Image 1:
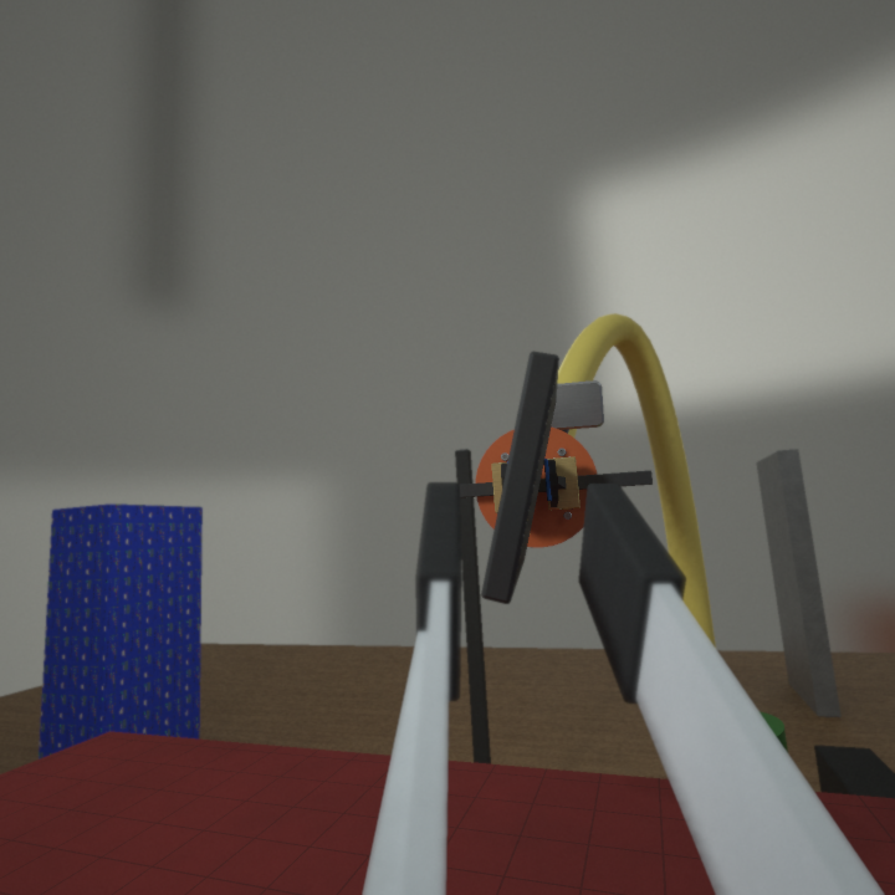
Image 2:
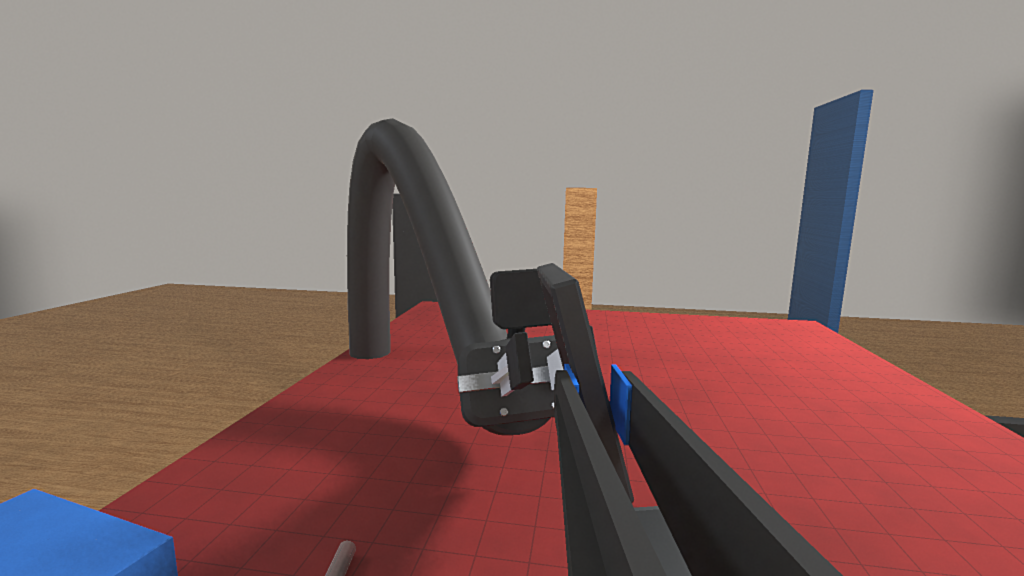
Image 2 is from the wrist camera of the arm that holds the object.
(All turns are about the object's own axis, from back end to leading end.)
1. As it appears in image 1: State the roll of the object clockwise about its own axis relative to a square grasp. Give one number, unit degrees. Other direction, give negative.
+16
